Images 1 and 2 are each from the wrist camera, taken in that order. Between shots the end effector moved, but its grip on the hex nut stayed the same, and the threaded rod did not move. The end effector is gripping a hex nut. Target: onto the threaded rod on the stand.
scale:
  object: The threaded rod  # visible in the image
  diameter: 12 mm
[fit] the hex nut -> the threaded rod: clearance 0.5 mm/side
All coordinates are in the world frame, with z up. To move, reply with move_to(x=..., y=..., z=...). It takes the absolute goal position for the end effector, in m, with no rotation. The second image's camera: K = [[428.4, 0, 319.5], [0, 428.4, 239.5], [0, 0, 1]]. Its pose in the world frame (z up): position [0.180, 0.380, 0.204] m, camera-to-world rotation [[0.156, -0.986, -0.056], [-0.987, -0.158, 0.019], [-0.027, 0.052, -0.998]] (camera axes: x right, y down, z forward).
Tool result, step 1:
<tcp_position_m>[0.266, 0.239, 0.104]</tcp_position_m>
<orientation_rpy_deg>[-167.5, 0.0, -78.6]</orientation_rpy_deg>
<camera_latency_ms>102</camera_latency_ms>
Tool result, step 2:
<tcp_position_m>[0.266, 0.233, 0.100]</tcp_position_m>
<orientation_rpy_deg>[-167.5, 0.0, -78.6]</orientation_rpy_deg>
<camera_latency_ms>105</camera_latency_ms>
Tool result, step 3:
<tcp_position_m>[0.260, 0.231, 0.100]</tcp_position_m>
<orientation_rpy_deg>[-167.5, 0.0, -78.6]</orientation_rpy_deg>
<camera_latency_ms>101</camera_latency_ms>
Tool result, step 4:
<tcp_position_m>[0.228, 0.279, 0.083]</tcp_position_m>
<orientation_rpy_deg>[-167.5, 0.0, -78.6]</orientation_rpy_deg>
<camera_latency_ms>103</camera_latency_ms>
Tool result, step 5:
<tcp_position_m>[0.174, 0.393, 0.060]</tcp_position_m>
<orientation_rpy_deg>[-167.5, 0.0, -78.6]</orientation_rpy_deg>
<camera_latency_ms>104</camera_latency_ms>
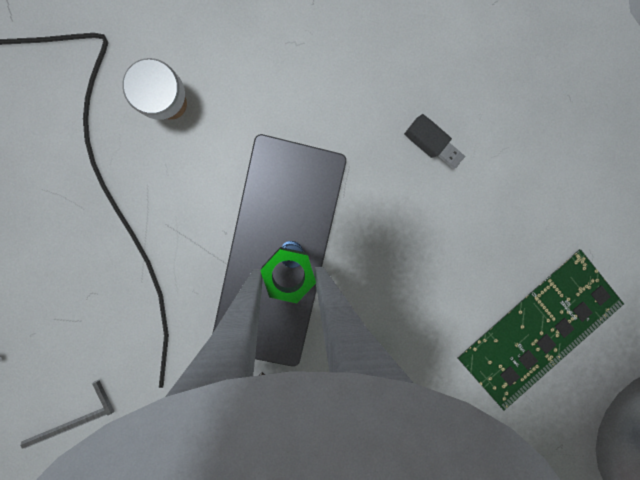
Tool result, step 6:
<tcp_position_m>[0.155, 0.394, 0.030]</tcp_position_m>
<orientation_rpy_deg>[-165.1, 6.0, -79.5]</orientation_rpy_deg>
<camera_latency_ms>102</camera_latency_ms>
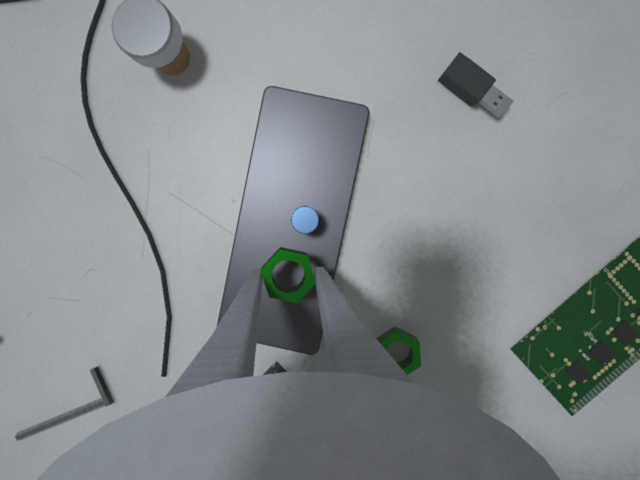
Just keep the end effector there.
move_to(x=0.155, y=0.394, z=0.030)

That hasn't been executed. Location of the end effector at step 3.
[0.260, 0.231, 0.100]

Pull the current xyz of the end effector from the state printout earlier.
[0.155, 0.394, 0.030]
